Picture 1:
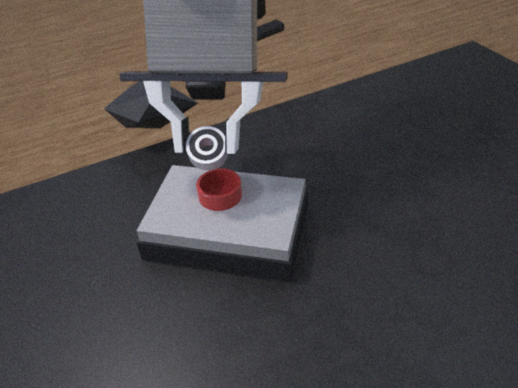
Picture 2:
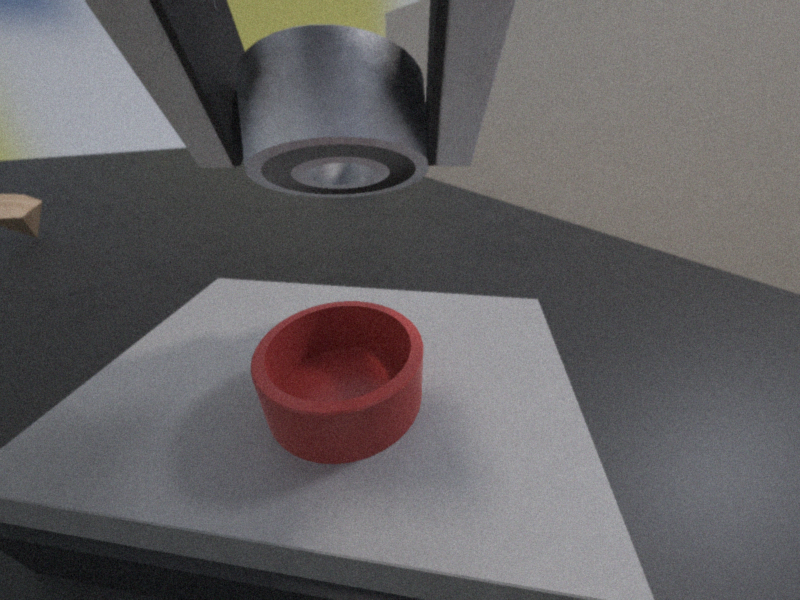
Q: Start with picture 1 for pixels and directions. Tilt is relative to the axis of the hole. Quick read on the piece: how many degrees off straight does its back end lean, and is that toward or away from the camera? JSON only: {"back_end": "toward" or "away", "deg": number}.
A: {"back_end": "toward", "deg": 29}
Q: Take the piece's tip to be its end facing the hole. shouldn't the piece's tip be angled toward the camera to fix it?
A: yes
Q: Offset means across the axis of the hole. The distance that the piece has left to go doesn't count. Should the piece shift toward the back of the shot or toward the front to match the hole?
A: Toward the back
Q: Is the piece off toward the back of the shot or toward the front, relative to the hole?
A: Toward the front
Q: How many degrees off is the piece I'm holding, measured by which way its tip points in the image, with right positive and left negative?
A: 3°
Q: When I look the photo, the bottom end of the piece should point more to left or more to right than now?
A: left
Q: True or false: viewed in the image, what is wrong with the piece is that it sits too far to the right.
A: False
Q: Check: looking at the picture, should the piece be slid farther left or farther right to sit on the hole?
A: Farther right
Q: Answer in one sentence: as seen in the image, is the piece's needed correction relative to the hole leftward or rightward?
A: Its needed correction is rightward.
